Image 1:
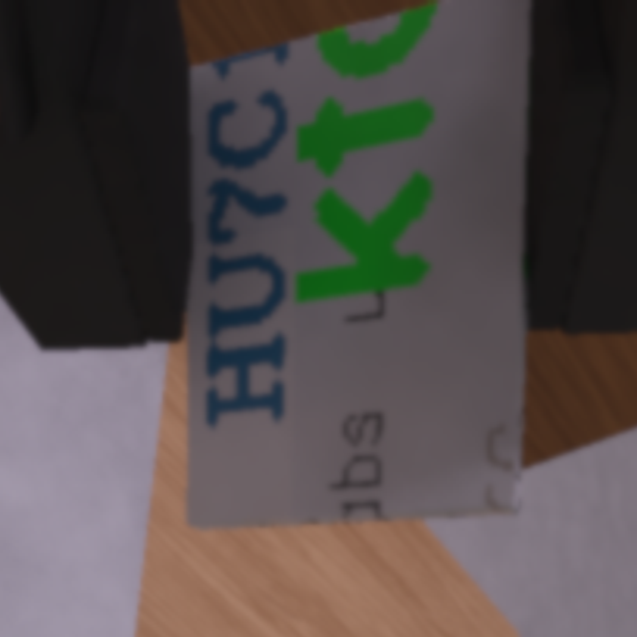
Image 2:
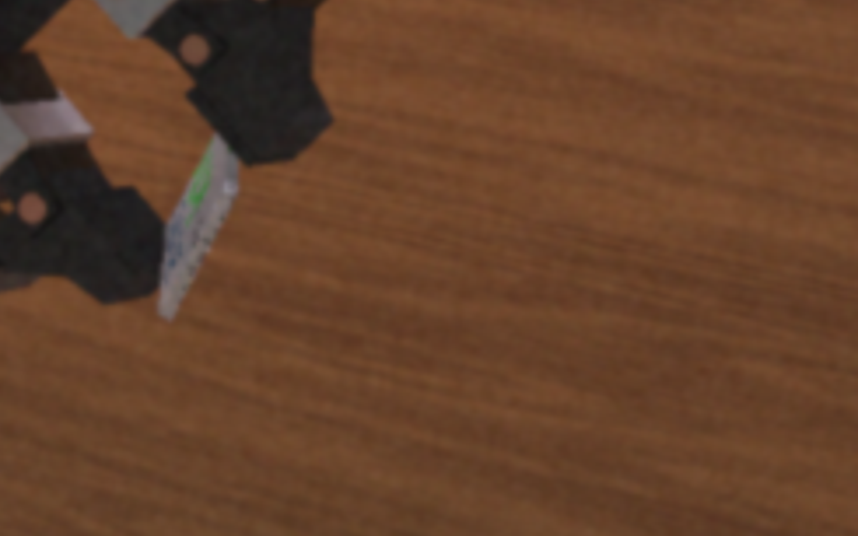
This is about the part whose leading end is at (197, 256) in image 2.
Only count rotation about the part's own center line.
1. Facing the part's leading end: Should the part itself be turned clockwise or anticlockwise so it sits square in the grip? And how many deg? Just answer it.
18° clockwise
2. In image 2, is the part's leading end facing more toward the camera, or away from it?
Toward
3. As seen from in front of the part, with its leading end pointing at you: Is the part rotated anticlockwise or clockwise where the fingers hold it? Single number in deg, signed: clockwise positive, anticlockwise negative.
-18
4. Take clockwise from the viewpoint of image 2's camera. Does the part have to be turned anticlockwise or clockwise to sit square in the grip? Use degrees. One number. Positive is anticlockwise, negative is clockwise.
-18
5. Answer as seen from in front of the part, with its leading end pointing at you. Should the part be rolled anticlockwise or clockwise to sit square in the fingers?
Clockwise
